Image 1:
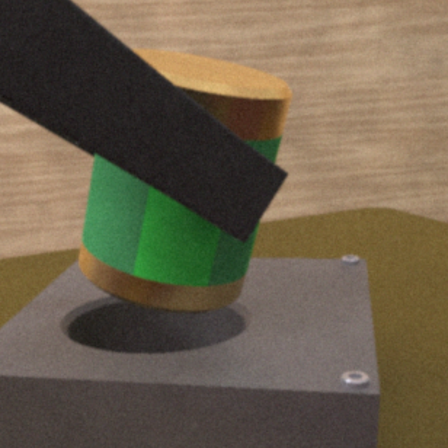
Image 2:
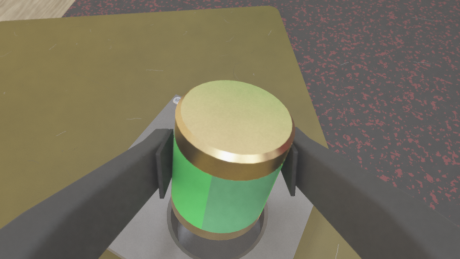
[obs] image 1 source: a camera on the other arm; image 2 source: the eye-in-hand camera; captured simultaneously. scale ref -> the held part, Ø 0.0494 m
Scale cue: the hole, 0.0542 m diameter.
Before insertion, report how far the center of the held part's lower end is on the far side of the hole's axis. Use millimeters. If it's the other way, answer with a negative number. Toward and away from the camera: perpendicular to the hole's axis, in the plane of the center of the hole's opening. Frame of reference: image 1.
0.5

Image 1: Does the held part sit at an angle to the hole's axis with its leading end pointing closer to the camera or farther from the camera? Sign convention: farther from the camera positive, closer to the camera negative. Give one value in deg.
6

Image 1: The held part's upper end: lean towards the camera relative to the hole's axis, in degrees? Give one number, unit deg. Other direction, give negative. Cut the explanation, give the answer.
6

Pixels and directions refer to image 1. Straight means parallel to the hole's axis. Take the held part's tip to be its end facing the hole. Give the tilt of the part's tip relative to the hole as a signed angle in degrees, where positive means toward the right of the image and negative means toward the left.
-13°

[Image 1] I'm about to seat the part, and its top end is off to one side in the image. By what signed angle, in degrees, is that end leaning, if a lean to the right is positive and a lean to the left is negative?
13°
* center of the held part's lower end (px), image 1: (159, 279)
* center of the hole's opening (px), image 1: (155, 318)
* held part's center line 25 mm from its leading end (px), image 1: (175, 199)
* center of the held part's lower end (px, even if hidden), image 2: (216, 198)
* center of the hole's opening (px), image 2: (217, 209)
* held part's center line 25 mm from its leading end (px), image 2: (223, 169)
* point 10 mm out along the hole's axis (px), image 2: (217, 202)
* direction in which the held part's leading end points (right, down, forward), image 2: [-0.17, 0.72, 0.67]
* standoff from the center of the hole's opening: 12.2 mm
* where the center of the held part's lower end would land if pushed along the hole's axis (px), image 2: (217, 206)
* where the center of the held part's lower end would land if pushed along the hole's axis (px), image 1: (160, 317)
